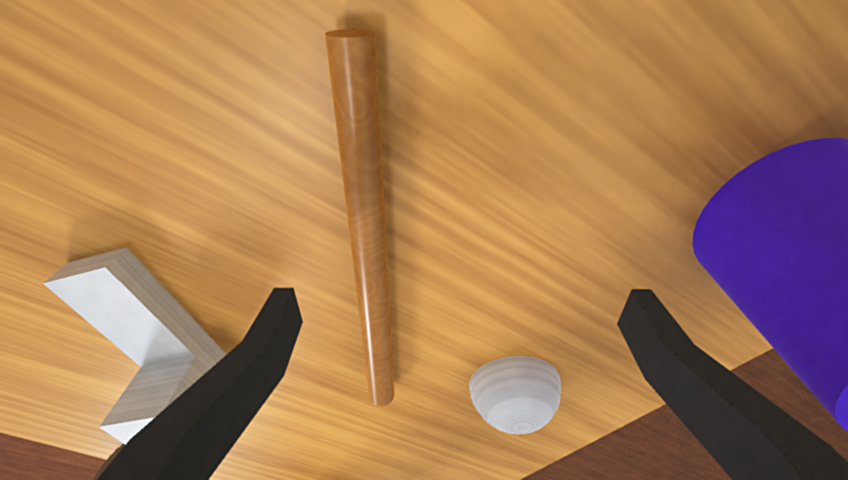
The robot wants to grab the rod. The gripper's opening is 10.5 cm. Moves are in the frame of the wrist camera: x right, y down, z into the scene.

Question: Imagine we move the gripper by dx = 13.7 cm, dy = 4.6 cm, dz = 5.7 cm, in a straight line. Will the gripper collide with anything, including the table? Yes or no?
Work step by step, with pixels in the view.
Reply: Path of the gripper's tip: (460, 306) to (741, 383)
Height above the table: 6.1 cm to 4.0 cm
After 5.7 cm, a finger hits the mug at (839, 399).
Answer: Yes
